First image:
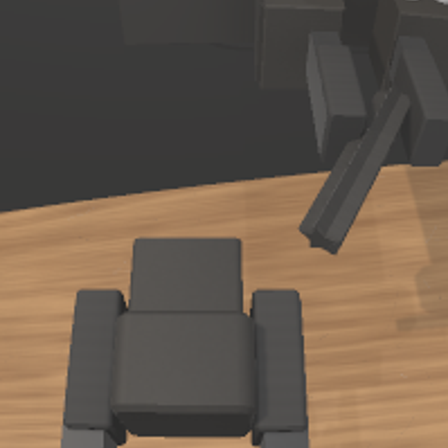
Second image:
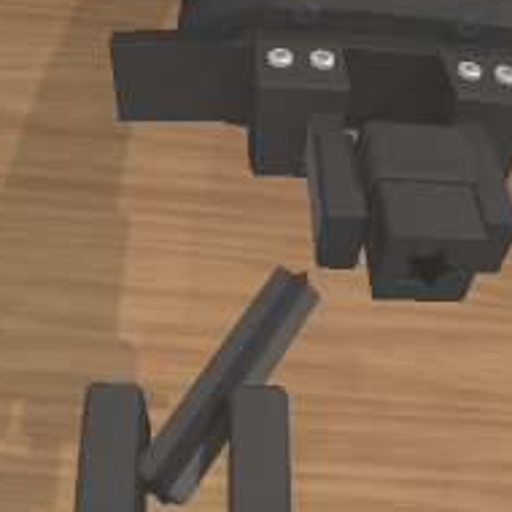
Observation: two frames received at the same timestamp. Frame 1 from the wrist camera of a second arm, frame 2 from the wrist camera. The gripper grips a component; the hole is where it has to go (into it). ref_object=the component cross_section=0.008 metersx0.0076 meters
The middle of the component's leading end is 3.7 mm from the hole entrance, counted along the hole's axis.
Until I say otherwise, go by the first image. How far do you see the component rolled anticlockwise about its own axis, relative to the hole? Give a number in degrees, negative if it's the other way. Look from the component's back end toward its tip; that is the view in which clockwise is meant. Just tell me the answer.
0

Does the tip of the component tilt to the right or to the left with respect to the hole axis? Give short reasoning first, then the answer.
Tip at (319, 241)
30 mm back along its center line: (381, 126)
If it were straight, that would be at (304, 109)
The difference has a component of 75.3 px to the right
At about 5.02 px/mm, that's 75.3 / 5.02 = 15.0 mm
Its back end leans asin(15.0 / 30) = 30° that way, so its tip points to the left
So: left
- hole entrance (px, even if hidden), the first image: (189, 263)
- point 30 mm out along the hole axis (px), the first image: (194, 125)
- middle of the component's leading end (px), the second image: (297, 283)
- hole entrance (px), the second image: (428, 271)
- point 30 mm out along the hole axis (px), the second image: (460, 441)
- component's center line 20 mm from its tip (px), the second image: (231, 380)
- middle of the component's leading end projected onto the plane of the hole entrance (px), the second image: (296, 264)
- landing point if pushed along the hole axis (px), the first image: (321, 260)

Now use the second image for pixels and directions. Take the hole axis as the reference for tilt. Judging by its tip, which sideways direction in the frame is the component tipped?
Right

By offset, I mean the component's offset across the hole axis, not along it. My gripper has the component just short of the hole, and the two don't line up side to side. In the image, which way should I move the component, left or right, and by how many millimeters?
Right, 20.6 mm
